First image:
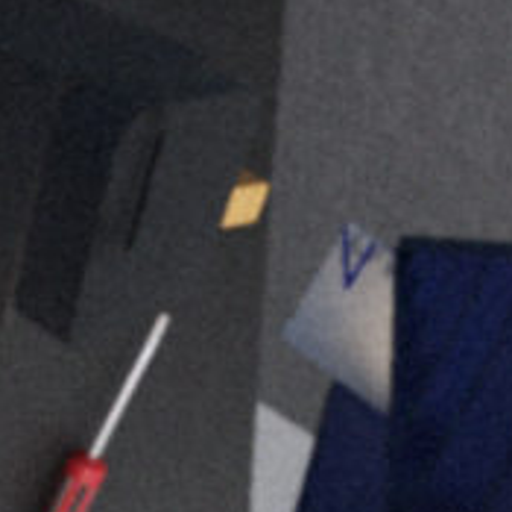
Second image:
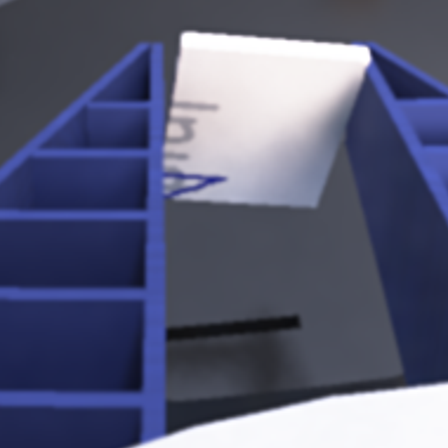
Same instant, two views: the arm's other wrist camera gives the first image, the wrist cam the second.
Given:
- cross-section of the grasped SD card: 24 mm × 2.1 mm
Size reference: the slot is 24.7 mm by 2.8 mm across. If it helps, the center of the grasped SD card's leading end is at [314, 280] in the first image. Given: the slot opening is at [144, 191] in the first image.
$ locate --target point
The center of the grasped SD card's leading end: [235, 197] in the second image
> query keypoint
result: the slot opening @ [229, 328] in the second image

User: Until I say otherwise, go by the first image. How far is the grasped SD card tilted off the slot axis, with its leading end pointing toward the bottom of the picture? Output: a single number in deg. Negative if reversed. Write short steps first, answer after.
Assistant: Leading end at [314, 280]
10 mm back along its center line: [361, 314]
If it were straight, that would be at [365, 307]
The difference has a component of 7.8 px toward the bottom of the picture
At about 5.94 px/mm, that's 7.8 / 5.94 = 1.3 mm
Its back end leans asin(1.3 / 10) = 7° that way, so its leading end points toward the top of the picture
Answer: -7
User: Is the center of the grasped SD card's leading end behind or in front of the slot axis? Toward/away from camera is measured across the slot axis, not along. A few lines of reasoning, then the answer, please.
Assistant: The first image: leading end at [314, 280], slot at [144, 191]
The second image: leading end at [235, 197], slot at [229, 328]
Let g be the gap along the axis, d the offset away from the first image's camera, and s the offset downward in the first image
s ≈ -0.4 mm
In the first image it looks 32.6 mm out along the axis: 0.89 g + 0.45 d = 32.6
In the second image it looks 19.3 mm out along the axis: 0.51 g + 0.83 d - 0.23 s = 19.3
Solving: g = 36.2 mm, d = 0.9 mm
Answer: behind
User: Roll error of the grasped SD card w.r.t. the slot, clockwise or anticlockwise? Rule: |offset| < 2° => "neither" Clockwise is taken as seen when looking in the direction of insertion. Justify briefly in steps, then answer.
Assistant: Across its leading end, its midline runs from [282, 334] to [349, 222]
Matched to the slot, that would run from [284, 333] to [346, 223]
So it's rolled about 5° clockwise
Answer: clockwise
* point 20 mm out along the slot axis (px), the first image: [234, 240]
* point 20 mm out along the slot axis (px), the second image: [233, 264]
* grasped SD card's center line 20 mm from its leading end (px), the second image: [260, 108]
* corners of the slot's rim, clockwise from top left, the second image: [157, 328], [299, 314], [301, 328], [158, 342]
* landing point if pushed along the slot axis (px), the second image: [229, 323]
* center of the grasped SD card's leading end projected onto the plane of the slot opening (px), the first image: [147, 191]
